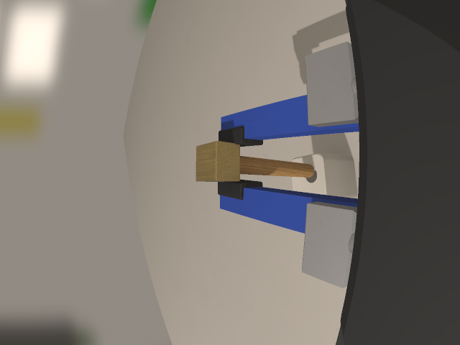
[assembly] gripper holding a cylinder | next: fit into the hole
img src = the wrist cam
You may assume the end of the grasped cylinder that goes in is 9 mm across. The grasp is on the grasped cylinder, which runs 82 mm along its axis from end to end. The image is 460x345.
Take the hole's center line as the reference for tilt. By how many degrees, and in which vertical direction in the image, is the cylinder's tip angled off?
3° down
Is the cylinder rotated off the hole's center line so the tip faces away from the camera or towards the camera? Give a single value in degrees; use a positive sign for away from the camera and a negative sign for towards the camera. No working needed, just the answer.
6
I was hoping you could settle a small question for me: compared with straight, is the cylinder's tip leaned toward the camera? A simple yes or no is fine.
No
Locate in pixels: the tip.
x=308, y=170
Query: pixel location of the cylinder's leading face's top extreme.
x=308, y=164
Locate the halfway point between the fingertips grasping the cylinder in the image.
x=228, y=162
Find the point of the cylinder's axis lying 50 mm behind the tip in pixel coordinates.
x=256, y=166
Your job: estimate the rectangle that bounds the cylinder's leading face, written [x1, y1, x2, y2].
[303, 164, 314, 177]
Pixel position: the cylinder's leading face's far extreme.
x=303, y=170
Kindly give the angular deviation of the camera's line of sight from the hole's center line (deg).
39°
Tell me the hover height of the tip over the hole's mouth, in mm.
2 mm
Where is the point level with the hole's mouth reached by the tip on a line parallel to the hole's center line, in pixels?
x=310, y=170
